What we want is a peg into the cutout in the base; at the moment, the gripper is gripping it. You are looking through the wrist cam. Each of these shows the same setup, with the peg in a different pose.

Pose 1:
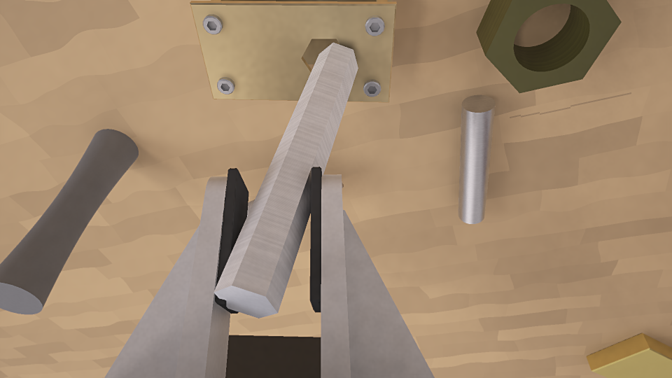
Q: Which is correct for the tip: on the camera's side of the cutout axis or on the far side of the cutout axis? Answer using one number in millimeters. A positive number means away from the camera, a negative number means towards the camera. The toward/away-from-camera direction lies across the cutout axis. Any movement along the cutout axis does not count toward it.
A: -1

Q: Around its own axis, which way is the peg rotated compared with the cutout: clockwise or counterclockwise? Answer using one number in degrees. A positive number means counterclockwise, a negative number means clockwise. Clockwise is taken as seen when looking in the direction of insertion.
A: -16.4

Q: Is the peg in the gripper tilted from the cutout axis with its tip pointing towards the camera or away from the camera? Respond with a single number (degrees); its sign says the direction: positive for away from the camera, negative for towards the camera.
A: -7.3
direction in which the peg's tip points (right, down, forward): [0.22, -0.74, 0.63]

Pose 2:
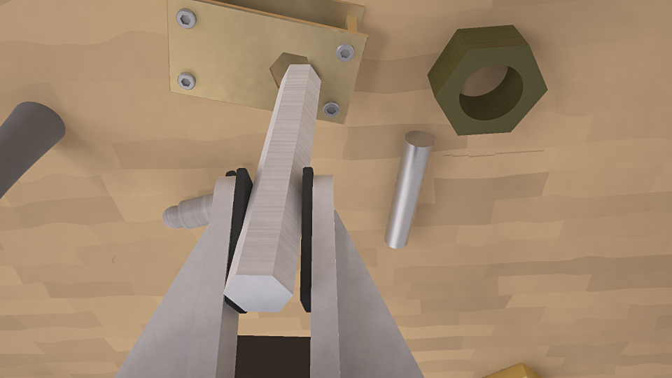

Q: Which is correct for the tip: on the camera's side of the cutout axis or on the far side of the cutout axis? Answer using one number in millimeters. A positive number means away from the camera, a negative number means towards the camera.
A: 1

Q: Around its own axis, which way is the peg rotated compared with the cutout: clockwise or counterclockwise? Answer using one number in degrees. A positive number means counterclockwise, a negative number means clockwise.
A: 13.2

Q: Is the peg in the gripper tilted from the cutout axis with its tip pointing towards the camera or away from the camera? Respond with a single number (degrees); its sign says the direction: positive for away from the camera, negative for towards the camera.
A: -0.6
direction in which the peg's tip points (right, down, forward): [0.04, -0.66, 0.75]

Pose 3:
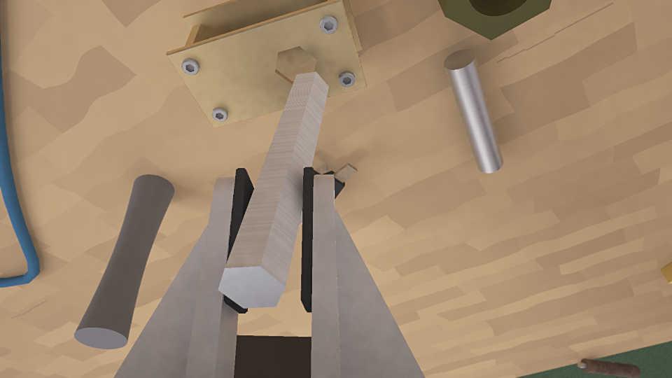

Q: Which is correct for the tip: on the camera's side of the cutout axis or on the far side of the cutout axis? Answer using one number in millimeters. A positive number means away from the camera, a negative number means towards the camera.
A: 2

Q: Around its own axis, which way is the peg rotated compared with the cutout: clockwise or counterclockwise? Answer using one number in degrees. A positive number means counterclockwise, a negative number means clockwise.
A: -7.1

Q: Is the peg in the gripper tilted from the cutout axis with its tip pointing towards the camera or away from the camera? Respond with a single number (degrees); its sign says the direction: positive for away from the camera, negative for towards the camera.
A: 8.0
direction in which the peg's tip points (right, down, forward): [0.08, -0.61, 0.79]

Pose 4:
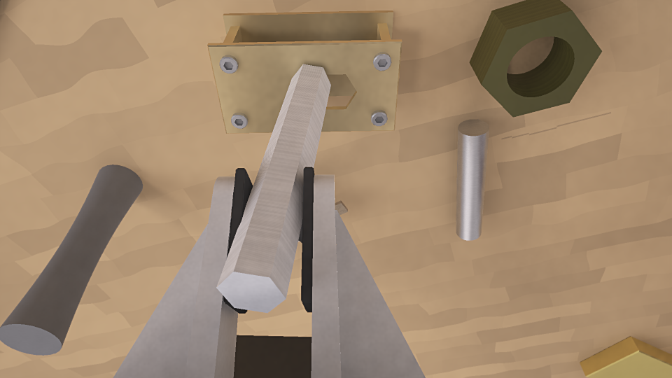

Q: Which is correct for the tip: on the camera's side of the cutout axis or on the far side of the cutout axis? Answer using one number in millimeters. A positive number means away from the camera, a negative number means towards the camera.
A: -4

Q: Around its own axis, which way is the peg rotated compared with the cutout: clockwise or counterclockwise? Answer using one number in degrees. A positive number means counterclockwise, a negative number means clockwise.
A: -8.8
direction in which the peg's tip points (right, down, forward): [0.09, -0.65, 0.75]

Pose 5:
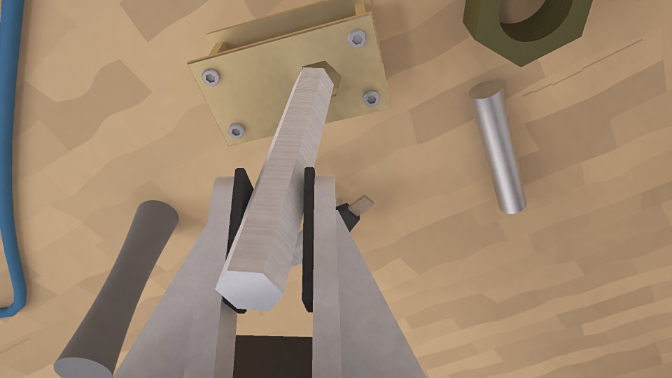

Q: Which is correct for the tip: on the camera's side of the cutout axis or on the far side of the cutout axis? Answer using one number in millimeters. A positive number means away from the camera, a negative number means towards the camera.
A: 1

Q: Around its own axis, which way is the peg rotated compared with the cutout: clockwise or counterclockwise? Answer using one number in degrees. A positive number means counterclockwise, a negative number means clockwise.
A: -14.1

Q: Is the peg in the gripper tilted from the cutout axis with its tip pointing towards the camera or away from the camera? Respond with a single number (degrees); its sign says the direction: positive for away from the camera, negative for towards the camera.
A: -2.0
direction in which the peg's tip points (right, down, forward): [0.11, -0.64, 0.76]

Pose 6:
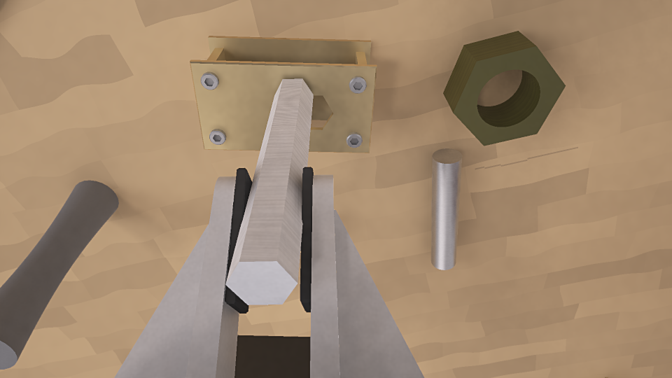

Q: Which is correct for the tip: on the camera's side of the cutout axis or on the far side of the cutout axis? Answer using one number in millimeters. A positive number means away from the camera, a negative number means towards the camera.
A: -6

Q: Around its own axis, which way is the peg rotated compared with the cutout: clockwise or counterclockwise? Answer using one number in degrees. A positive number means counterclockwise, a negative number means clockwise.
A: 2.8

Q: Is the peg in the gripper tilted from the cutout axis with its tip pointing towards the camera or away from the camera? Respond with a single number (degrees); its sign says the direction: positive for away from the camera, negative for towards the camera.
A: 0.0
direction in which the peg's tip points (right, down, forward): [-0.01, -0.58, 0.81]

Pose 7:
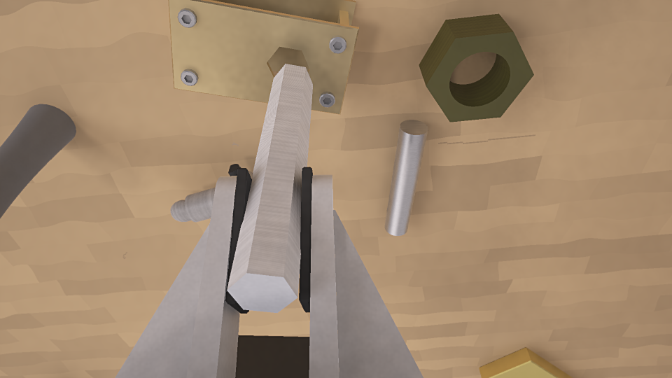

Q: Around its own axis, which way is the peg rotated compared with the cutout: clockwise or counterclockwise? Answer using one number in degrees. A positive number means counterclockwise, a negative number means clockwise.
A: -0.2

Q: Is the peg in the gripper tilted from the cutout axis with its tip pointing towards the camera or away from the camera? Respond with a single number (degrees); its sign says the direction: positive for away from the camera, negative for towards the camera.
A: 0.0
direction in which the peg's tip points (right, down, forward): [-0.01, -0.65, 0.76]

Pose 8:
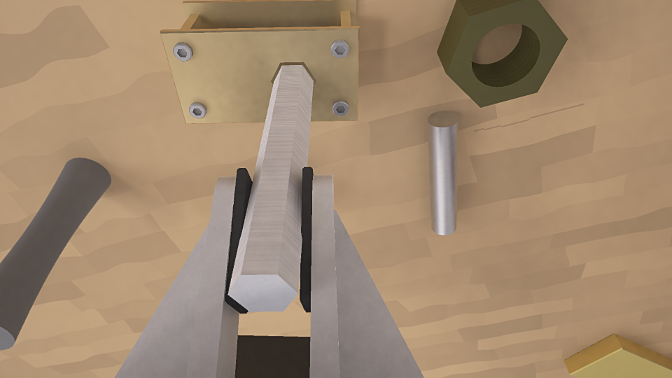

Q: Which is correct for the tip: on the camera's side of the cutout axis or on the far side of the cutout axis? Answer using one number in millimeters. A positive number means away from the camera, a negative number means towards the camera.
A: 0

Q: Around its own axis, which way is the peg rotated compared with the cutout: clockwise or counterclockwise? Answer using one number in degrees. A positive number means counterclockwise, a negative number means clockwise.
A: 0.0

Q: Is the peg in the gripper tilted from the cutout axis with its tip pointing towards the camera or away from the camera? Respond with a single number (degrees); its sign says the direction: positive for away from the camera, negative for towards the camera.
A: 0.0
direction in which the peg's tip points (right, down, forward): [-0.01, -0.65, 0.76]
